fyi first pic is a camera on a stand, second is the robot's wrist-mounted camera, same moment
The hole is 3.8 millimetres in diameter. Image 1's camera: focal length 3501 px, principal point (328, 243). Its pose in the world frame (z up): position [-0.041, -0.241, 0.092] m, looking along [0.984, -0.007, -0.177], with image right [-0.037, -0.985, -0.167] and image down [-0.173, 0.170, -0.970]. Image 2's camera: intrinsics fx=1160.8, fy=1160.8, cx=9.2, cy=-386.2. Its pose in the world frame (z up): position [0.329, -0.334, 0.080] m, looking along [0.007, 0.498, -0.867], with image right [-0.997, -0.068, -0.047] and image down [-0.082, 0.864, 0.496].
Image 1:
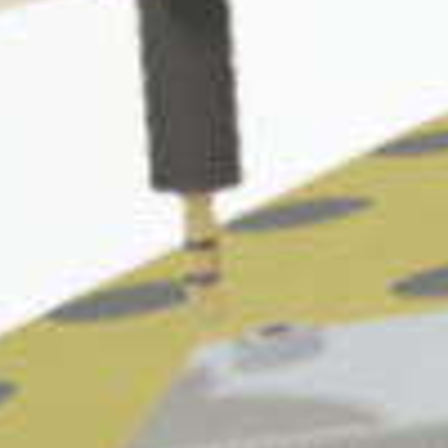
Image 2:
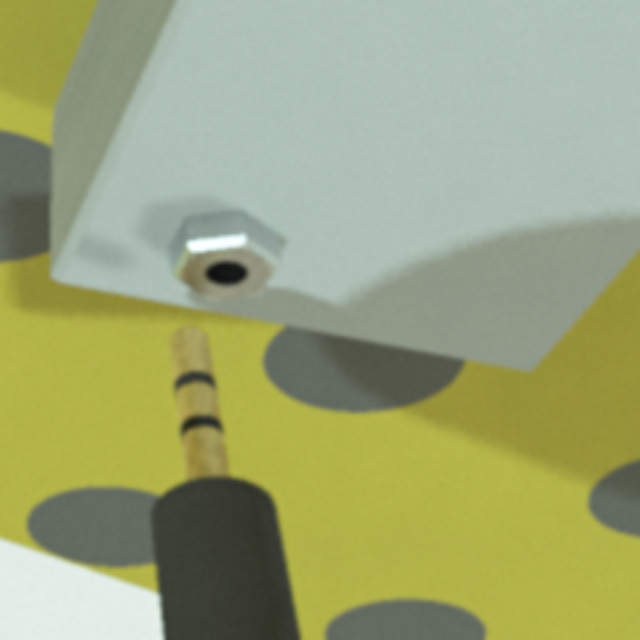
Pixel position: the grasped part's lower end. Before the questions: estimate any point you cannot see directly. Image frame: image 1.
(206, 320)
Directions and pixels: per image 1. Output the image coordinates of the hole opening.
(275, 329)
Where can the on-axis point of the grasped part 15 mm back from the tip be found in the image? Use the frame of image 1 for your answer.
(195, 176)
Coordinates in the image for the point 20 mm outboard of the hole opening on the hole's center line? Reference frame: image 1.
(241, 137)
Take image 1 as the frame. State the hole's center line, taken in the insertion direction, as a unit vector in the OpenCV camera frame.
[0.17, 0.97, 0.18]
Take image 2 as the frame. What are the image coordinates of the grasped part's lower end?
(187, 335)
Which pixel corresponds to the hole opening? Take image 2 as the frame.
(226, 272)
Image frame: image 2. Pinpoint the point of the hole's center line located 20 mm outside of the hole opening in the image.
(259, 552)
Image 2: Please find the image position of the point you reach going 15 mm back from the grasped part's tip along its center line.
(215, 529)
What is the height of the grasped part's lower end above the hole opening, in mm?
1.7 mm
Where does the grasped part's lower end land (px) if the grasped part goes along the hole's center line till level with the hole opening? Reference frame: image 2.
(186, 315)
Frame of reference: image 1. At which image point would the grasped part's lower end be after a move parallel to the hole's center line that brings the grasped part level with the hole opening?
(209, 336)
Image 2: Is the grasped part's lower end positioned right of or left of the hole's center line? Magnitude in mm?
left, 3.8 mm
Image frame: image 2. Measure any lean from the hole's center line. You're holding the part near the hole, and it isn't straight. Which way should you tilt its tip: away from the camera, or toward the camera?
toward
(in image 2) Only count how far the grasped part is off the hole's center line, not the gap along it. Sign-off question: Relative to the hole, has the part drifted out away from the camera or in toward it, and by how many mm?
Out away from the camera, 6.2 mm
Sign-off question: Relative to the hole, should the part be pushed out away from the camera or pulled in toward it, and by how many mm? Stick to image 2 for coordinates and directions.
In toward the camera, 6.2 mm
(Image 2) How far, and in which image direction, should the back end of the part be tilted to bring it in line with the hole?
3° to the left
